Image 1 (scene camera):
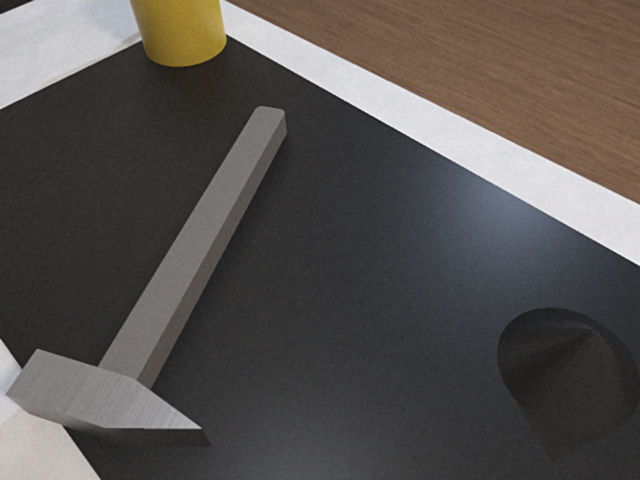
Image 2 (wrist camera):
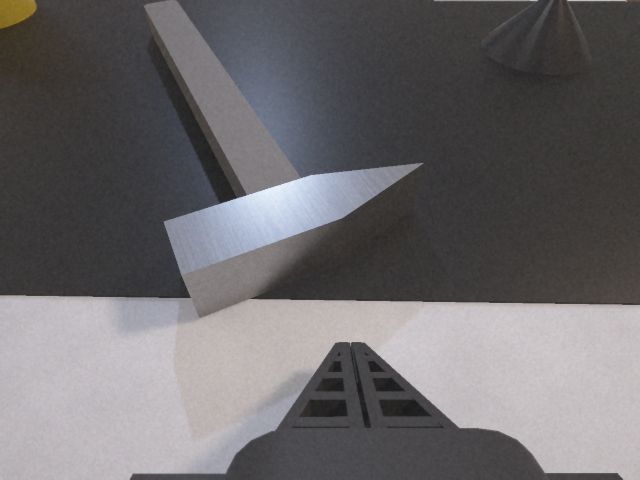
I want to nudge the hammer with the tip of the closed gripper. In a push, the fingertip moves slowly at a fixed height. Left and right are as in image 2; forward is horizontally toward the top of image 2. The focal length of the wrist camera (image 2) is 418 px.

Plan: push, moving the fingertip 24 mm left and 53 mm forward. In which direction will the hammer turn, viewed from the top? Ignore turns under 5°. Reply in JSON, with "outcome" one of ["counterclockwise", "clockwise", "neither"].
{"outcome": "neither"}

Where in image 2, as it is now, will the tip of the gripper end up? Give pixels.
(287, 236)

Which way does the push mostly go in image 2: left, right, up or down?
up

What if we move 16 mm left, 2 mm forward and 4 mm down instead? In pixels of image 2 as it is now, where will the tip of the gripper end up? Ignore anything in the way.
(303, 350)

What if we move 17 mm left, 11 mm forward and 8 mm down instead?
(302, 333)

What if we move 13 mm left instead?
(312, 351)
